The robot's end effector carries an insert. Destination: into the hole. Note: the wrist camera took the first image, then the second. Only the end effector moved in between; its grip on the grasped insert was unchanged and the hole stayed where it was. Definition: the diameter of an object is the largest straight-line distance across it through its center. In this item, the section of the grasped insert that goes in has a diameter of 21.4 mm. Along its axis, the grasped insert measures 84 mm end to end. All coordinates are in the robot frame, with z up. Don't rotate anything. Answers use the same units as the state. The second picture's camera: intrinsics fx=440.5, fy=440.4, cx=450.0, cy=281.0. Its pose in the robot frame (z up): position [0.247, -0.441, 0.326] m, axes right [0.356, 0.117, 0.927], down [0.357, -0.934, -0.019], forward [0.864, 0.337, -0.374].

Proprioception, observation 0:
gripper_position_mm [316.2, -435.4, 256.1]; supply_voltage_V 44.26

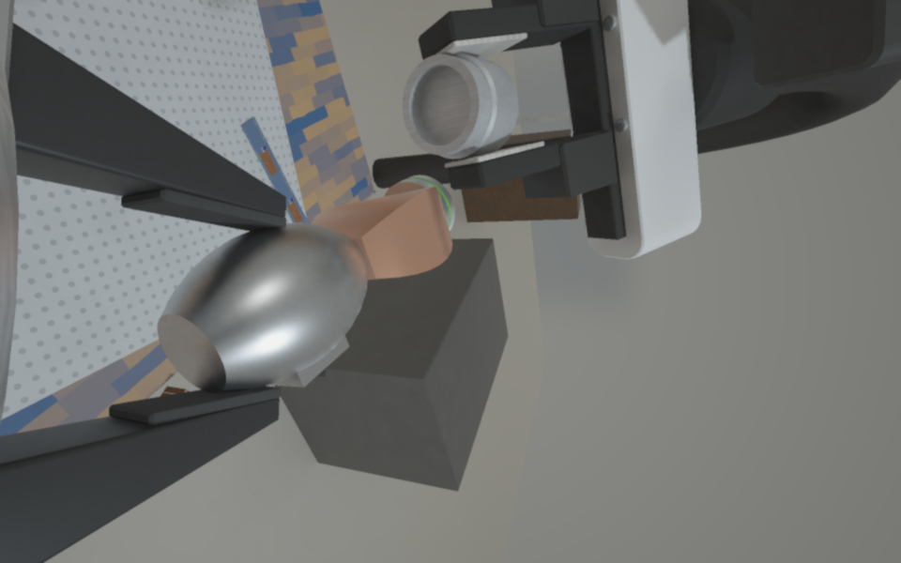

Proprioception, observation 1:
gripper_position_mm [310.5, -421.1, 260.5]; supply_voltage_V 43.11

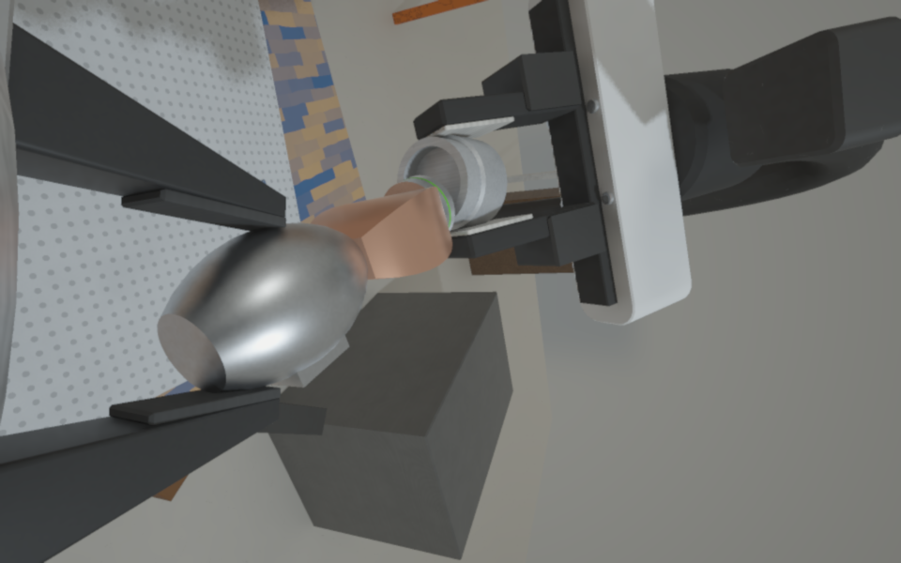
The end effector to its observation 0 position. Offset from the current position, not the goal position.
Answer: [5.7, -14.3, -4.4]

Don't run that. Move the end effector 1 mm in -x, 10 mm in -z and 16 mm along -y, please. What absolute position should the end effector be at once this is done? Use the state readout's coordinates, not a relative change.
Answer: [309.5, -437.1, 250.5]

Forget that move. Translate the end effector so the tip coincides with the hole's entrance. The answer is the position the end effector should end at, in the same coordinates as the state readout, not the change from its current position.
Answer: [309.5, -412.6, 261.4]
